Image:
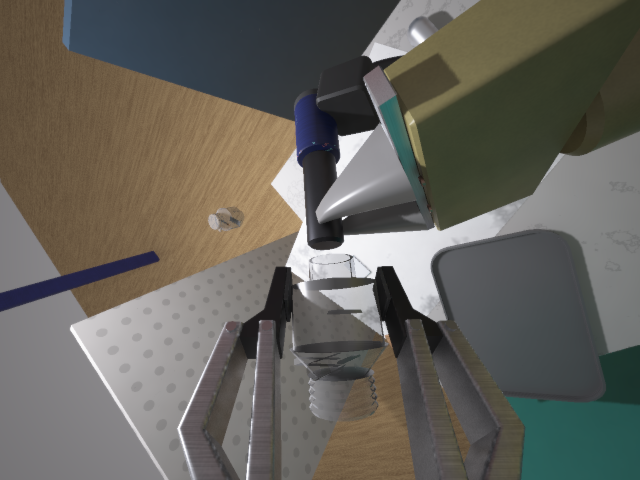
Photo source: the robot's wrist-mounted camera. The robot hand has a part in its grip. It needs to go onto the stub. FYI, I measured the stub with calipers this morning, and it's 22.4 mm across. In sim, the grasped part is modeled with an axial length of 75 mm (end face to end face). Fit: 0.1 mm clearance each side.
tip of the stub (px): [326, 245]
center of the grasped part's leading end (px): [330, 259]
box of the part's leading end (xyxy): [308, 253, 353, 264]
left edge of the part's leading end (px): [308, 261]
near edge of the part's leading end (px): [330, 253]
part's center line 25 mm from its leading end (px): [334, 303]
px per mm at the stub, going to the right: 1.7
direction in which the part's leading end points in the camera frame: [-0.06, -0.95, 0.31]
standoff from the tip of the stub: 8.5 mm
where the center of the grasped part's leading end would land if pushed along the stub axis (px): [329, 245]

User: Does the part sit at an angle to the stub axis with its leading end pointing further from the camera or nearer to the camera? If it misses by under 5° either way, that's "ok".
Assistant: ok

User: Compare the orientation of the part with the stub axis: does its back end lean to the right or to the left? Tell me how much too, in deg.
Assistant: 0°

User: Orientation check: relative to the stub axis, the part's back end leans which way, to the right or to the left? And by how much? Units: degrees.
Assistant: 0°
